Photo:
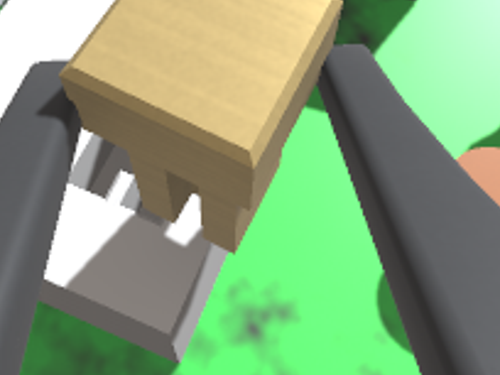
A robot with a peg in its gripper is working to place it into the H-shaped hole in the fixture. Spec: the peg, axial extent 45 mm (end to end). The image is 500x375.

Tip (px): (213, 186)
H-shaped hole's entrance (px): (136, 154)
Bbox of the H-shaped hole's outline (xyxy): [64, 97, 204, 216]
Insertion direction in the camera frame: [-0.05, 0.54, 0.84]
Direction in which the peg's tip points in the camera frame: [-0.05, 0.54, 0.84]
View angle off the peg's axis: 20°
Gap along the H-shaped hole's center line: 8.0 mm
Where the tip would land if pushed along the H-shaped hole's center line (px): (214, 204)
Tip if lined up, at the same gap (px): (130, 134)

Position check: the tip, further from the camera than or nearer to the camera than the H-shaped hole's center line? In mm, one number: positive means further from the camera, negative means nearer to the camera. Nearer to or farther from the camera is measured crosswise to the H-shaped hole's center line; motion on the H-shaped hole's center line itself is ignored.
-11.1

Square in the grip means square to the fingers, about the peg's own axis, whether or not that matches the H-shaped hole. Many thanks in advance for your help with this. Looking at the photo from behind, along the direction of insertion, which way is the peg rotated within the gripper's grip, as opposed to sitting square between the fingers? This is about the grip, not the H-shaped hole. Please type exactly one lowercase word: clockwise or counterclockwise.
clockwise

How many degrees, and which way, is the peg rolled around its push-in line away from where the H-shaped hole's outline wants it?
4° clockwise.

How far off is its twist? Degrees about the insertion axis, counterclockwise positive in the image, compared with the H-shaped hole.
-4
